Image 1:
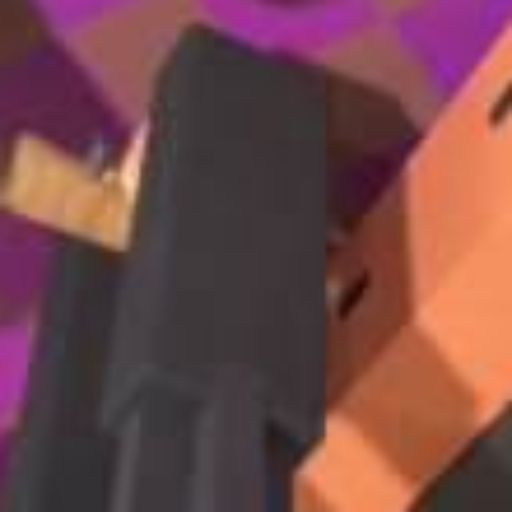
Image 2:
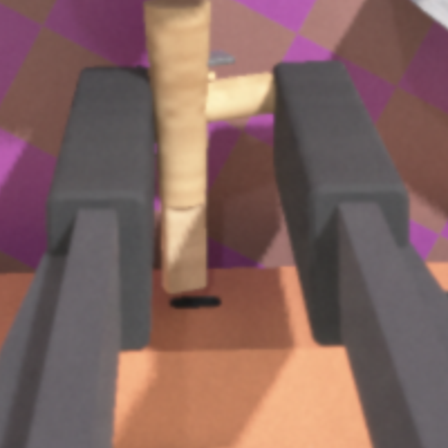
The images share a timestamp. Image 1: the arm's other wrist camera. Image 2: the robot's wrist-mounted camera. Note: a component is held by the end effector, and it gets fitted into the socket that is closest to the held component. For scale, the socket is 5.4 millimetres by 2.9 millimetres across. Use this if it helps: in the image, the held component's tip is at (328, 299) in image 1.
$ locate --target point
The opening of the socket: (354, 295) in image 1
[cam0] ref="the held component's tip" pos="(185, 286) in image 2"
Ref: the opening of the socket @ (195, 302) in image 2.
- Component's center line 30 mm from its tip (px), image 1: (21, 173)
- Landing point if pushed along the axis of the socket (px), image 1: (348, 307)
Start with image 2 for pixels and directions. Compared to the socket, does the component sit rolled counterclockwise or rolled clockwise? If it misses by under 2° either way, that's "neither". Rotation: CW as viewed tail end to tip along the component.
Counterclockwise
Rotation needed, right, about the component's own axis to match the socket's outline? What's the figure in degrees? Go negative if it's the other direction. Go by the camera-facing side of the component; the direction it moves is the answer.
-21
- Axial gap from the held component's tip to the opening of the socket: 2.1 mm
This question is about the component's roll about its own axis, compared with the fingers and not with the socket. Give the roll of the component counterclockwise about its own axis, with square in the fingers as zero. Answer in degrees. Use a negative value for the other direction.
21
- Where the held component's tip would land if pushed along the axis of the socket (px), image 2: (185, 304)
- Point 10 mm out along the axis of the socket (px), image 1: (255, 256)
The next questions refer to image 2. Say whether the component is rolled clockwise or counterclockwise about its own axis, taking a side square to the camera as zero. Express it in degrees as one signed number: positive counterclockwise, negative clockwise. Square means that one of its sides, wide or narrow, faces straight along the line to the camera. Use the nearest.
21
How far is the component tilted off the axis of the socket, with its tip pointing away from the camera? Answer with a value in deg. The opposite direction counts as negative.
0
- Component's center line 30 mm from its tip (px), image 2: (177, 15)
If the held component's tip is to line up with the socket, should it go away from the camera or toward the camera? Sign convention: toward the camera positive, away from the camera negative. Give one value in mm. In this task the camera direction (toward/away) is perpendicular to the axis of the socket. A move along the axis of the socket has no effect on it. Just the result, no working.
-0.6
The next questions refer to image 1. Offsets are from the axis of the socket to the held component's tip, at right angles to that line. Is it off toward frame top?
No
